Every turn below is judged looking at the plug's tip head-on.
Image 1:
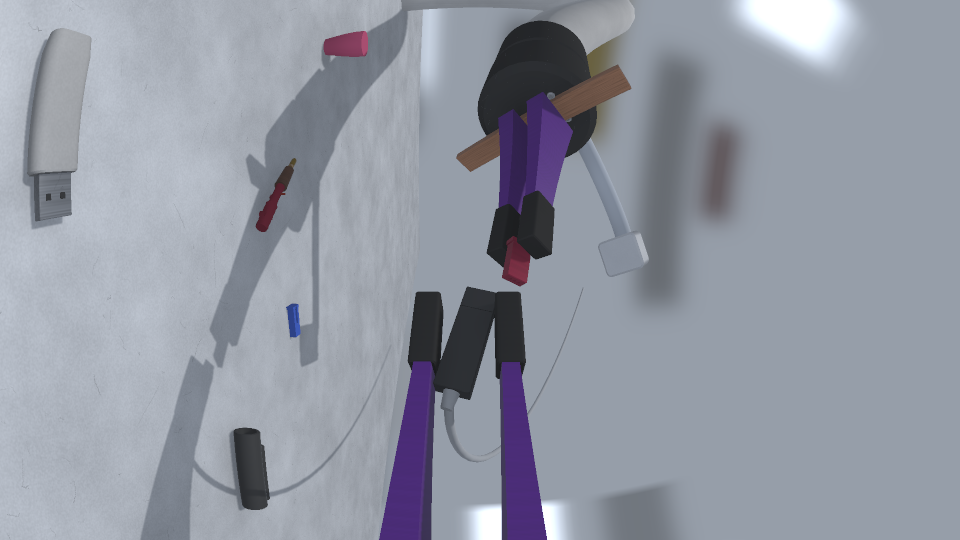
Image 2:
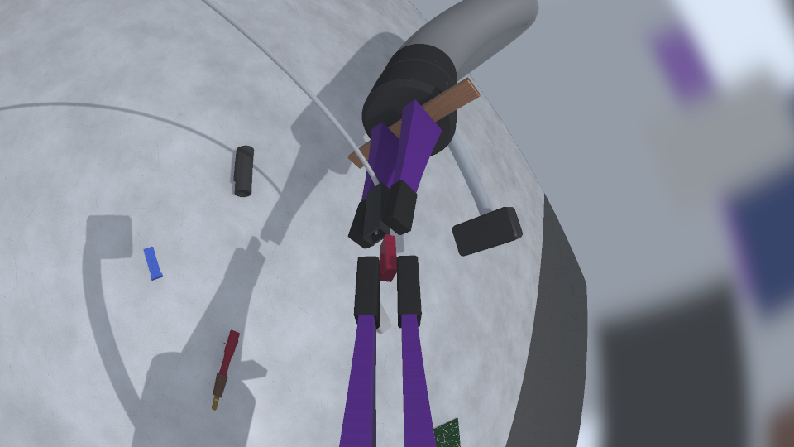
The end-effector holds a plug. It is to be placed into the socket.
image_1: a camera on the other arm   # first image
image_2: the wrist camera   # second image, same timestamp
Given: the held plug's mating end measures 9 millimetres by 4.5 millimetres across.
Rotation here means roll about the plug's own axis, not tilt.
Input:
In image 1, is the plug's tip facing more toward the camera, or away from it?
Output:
Toward

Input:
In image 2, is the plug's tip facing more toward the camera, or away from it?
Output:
Away

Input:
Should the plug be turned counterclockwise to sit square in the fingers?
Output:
No
